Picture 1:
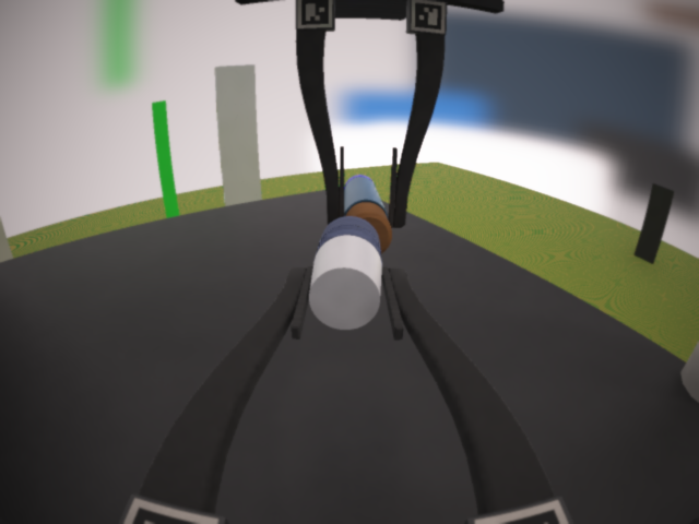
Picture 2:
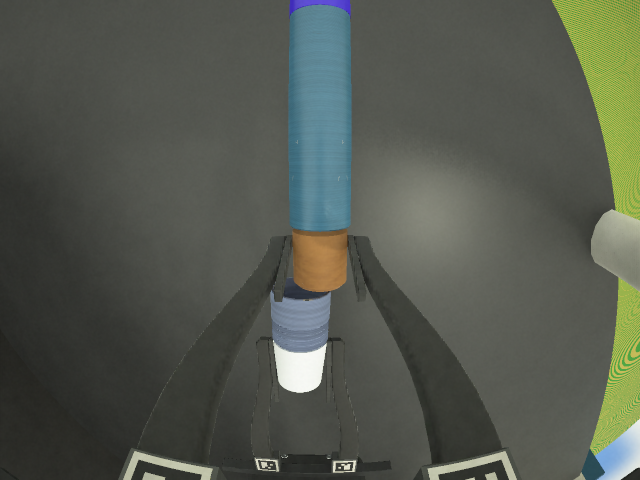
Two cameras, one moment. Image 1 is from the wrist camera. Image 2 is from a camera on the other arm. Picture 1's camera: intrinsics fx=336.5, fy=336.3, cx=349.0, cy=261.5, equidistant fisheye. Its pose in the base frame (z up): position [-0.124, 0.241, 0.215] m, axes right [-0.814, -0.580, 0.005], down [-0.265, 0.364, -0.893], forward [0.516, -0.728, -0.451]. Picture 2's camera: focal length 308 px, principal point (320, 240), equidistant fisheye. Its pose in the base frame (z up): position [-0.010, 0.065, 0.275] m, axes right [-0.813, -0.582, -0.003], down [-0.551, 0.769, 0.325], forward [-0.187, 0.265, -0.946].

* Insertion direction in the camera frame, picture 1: [0.00, -0.38, 0.92]
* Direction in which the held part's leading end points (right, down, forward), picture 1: [0.04, -0.38, 0.92]

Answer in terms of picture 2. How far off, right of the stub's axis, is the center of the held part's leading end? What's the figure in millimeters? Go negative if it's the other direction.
-8.6

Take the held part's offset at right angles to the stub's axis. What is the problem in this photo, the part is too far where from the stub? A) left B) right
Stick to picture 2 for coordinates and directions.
A
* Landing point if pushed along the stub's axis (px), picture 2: (300, 280)
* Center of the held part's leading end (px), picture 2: (300, 287)
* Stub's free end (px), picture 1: (368, 236)
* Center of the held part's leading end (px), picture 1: (350, 244)
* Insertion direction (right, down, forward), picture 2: [0.00, -0.97, -0.25]

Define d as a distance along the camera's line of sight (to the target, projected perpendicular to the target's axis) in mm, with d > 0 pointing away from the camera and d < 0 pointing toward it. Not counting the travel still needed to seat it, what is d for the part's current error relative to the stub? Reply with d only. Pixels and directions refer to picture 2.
3.1

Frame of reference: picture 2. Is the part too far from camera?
Yes

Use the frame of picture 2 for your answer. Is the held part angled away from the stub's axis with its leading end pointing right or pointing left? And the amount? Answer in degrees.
Right, 2 degrees

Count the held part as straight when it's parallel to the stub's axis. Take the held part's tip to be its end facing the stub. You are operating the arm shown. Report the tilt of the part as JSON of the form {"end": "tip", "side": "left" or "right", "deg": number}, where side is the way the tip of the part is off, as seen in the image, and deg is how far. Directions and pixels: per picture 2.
{"end": "tip", "side": "right", "deg": 2}
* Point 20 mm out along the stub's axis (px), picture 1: (371, 251)
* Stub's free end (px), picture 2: (320, 283)
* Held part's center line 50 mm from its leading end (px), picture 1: (344, 294)
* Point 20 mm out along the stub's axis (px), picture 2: (320, 322)
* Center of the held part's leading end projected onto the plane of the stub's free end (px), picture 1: (350, 242)
